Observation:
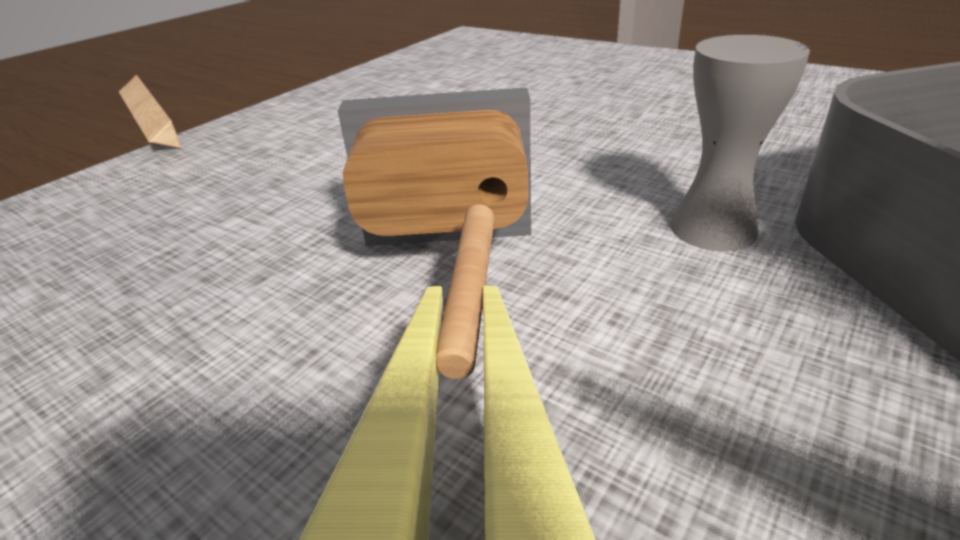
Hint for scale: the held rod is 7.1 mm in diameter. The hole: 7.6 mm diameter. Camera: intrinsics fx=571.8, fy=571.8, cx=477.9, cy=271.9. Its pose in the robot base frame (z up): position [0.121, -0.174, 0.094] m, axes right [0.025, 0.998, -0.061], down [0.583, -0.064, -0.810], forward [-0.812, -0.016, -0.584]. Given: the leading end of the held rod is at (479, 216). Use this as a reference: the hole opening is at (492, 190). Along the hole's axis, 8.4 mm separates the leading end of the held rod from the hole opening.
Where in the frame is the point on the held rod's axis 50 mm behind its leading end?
(455, 361)

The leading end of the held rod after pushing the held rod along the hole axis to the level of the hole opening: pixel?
(479, 199)

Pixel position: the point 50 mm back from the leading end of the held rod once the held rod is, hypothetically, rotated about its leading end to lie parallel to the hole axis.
(487, 363)

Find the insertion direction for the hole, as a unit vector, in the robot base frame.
[-1.00, 0.00, 0.00]

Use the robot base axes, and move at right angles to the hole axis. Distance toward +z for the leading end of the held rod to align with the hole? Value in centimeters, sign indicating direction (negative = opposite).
0.2

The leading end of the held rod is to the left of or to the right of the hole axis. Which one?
left

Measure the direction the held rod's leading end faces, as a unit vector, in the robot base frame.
[-0.99, 0.11, -0.01]

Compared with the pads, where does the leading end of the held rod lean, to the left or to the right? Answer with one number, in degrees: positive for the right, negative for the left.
5

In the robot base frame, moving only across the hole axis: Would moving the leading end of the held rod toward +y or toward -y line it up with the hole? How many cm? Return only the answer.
+y, 0.4 cm

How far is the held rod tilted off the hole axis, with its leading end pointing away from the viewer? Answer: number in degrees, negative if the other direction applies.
1

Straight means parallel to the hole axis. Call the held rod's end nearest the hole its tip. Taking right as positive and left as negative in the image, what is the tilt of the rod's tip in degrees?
6°

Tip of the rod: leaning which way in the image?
Right

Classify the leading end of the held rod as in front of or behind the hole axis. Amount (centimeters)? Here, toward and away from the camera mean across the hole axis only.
behind, 0.2 cm

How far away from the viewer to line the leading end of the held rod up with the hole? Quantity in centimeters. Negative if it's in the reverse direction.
-0.2
